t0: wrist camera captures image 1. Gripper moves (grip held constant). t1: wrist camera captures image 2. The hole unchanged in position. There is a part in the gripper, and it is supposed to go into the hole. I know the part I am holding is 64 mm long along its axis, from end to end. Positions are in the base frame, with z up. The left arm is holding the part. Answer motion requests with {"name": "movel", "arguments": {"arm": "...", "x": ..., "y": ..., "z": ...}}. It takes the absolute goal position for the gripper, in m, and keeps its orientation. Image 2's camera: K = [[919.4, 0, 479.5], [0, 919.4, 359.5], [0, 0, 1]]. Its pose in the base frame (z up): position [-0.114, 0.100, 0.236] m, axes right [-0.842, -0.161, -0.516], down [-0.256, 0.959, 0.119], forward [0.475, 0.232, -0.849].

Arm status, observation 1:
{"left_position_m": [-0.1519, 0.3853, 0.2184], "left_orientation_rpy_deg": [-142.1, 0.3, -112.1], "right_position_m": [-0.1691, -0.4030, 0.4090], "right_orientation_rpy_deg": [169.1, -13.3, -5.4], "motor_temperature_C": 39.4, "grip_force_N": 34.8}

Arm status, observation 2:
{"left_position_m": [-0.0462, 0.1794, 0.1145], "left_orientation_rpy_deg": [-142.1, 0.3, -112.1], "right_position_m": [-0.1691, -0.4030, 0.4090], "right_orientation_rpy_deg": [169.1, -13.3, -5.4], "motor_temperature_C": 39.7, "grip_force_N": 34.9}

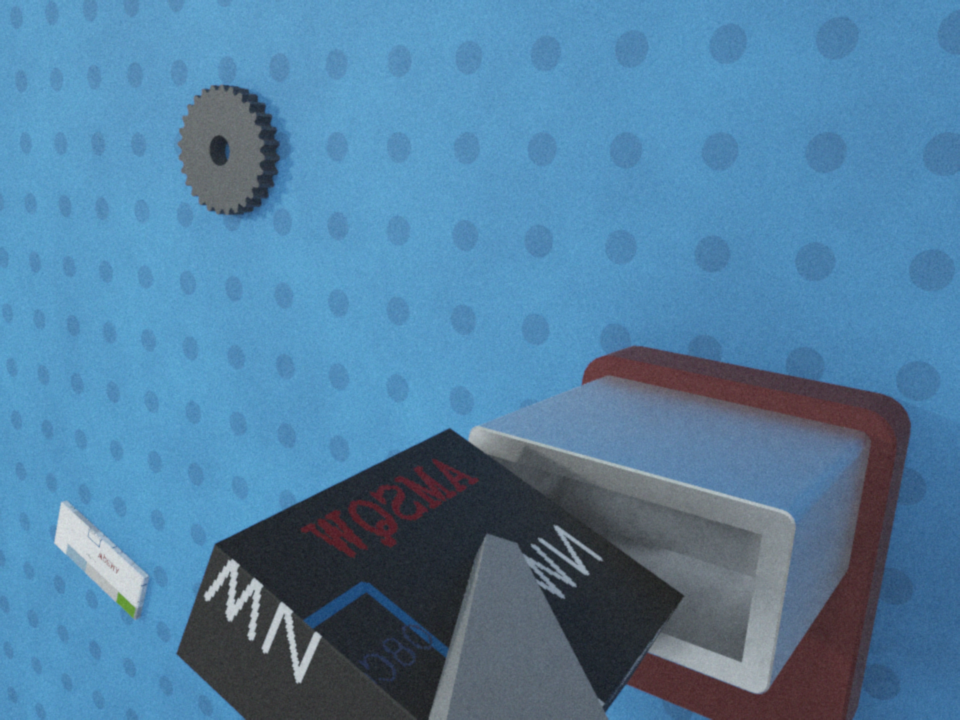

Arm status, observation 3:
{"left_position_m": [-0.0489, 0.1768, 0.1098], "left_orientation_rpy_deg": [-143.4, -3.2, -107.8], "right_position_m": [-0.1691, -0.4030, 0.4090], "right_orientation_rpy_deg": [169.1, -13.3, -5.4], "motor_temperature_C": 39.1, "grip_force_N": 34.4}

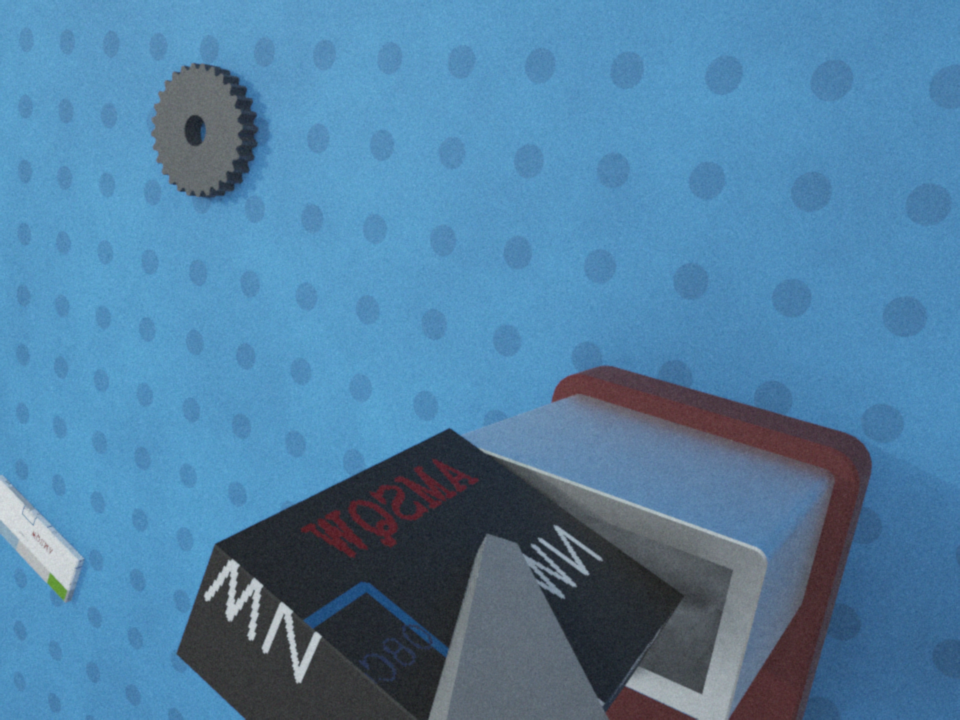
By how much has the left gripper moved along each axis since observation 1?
[0.1030, -0.2085, -0.1086]
